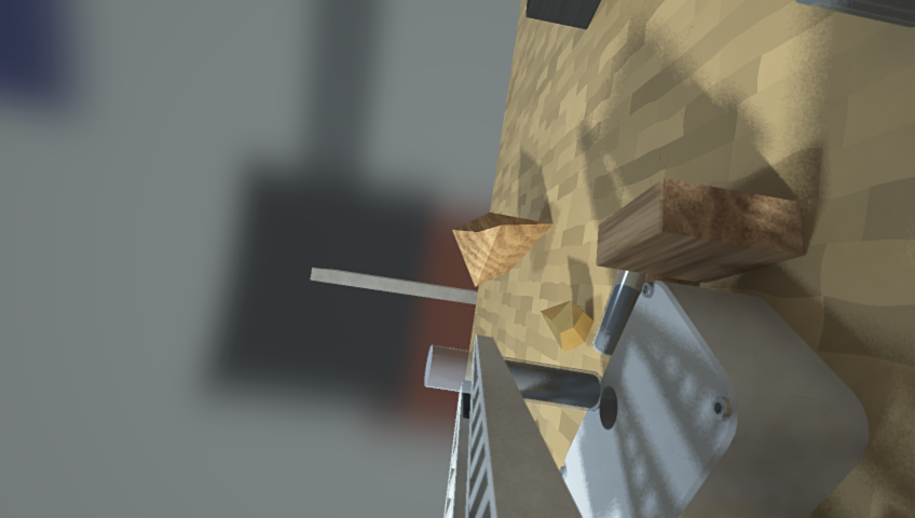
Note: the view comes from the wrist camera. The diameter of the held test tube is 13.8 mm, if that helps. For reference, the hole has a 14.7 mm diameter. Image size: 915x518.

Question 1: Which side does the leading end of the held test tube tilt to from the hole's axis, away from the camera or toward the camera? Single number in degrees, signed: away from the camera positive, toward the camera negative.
2.6

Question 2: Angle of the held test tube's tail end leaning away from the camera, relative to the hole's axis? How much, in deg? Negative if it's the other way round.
-2.6

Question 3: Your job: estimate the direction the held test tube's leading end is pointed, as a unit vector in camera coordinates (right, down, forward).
[0.97, 0.18, 0.13]

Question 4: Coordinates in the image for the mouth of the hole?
(608, 407)

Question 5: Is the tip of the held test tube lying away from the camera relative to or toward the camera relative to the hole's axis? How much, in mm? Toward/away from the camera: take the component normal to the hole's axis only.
Away, 1.2 mm

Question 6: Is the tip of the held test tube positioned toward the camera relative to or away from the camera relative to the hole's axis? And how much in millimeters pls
Away, 1.2 mm

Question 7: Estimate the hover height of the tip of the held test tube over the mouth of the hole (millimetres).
4.3 mm

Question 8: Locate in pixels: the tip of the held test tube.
(595, 391)

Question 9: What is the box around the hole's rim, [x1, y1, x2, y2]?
[599, 386, 617, 429]

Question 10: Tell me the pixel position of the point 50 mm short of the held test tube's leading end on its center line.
(456, 369)

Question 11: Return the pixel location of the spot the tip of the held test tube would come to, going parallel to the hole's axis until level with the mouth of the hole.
(607, 393)
